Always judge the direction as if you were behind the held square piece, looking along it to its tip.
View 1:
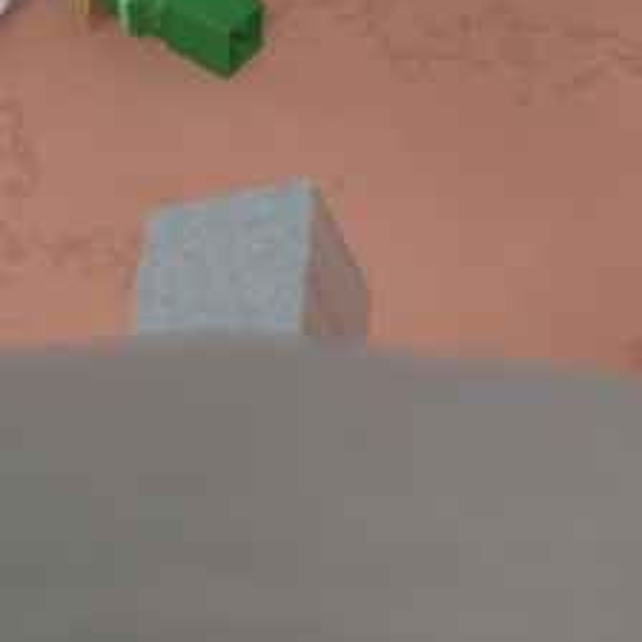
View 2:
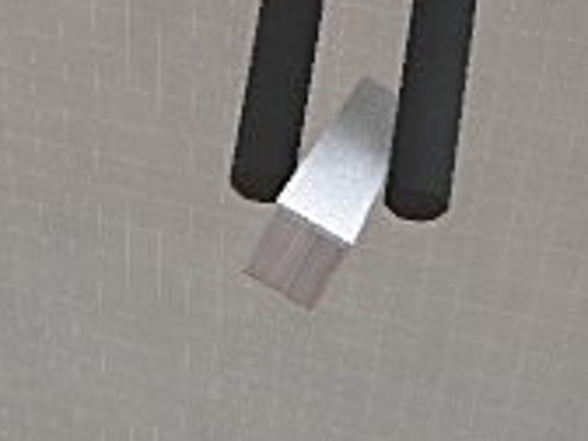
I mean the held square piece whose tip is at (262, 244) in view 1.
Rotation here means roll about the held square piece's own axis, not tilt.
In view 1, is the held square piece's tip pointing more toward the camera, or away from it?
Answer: away
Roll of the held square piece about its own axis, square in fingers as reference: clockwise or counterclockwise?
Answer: counterclockwise
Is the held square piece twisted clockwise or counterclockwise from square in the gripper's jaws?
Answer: counterclockwise
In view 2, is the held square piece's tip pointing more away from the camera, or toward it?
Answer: toward
